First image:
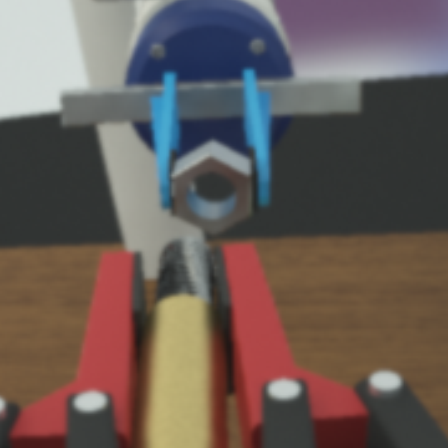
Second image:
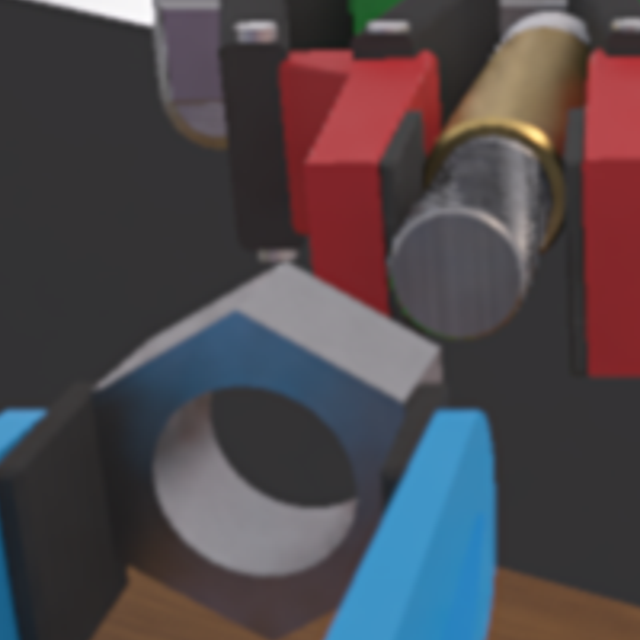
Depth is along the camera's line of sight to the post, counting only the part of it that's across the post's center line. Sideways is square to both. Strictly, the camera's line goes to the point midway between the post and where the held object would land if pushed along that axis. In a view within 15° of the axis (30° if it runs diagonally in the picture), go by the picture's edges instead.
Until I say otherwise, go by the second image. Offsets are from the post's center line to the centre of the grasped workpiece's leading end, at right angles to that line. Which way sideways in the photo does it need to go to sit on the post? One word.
right
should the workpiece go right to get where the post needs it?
yes
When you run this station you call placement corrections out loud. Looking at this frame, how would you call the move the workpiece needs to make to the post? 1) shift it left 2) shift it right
2
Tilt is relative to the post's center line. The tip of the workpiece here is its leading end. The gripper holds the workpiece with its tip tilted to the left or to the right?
The tip is tilted to the right.
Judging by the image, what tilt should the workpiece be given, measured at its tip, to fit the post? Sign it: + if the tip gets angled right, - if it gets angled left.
-3.7°
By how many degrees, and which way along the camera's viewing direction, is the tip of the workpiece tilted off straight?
2.5° toward the camera
